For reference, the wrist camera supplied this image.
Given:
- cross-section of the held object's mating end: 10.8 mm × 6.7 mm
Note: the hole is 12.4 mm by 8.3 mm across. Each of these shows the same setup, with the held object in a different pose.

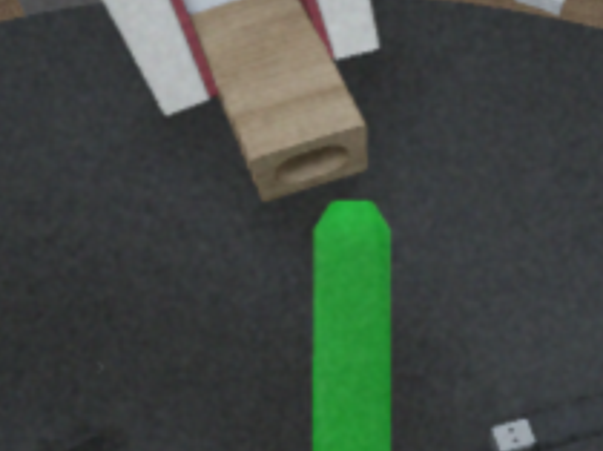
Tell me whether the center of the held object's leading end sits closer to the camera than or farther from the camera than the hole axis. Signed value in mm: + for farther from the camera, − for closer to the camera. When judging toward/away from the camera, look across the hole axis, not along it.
-4

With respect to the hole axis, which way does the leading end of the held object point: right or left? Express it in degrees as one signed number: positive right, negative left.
+20.8

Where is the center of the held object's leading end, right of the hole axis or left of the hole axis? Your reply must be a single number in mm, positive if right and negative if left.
+3
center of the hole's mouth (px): (311, 164)

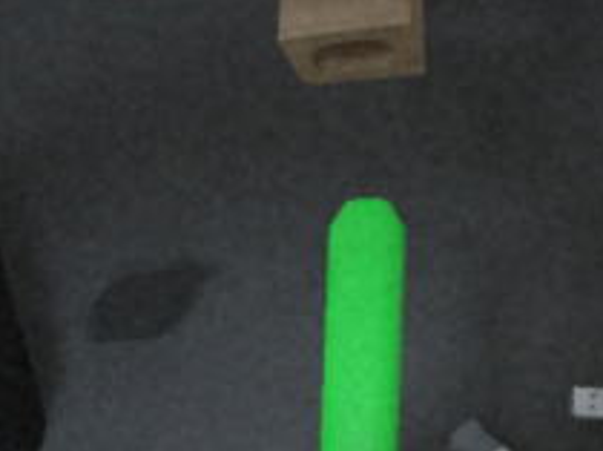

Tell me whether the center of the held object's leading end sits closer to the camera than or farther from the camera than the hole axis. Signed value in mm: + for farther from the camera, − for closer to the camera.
+8

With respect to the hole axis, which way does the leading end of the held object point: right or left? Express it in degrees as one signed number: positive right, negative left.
+1.8

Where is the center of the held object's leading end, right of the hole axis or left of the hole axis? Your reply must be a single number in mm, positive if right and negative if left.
+2
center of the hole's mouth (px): (354, 56)

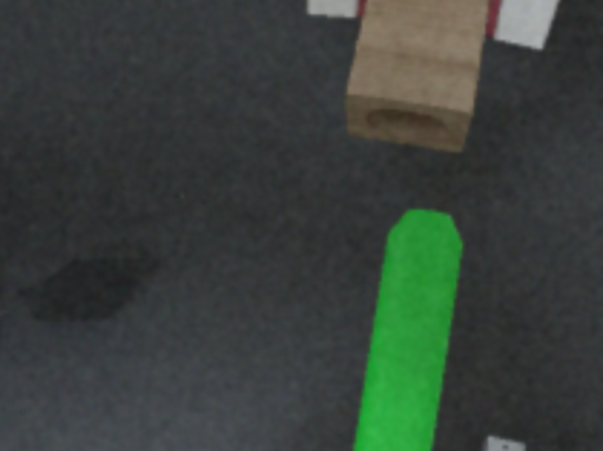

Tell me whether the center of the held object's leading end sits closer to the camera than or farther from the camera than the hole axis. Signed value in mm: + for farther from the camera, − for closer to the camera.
+2

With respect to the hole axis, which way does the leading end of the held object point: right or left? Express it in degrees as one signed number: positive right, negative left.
-0.8

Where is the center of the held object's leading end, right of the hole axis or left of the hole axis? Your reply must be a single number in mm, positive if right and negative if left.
+6
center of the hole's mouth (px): (406, 123)

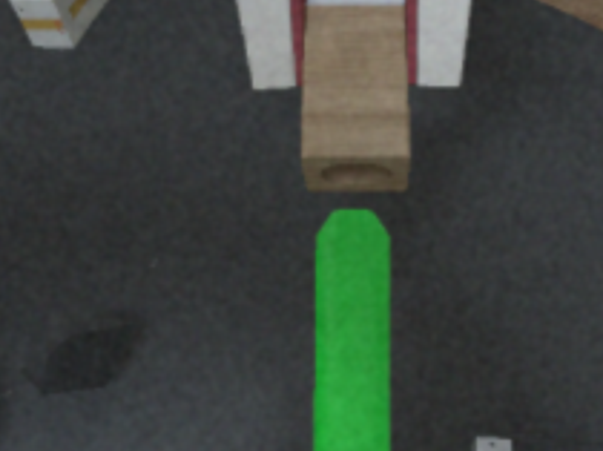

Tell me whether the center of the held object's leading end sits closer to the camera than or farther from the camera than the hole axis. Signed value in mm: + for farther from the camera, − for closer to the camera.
-14

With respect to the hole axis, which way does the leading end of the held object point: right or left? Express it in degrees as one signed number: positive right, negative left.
0.0

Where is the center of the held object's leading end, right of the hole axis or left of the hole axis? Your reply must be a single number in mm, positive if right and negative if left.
0
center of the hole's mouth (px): (356, 174)

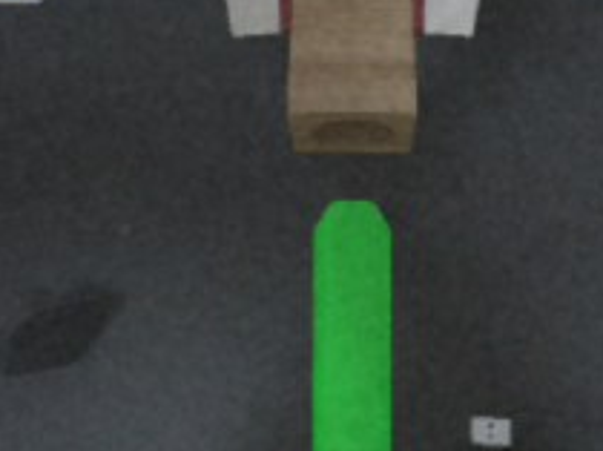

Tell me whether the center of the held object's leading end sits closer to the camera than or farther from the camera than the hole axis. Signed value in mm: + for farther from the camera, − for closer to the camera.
0

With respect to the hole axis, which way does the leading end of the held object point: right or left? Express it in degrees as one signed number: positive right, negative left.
0.0

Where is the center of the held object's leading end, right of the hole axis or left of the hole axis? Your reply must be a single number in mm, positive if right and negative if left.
0
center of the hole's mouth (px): (352, 133)
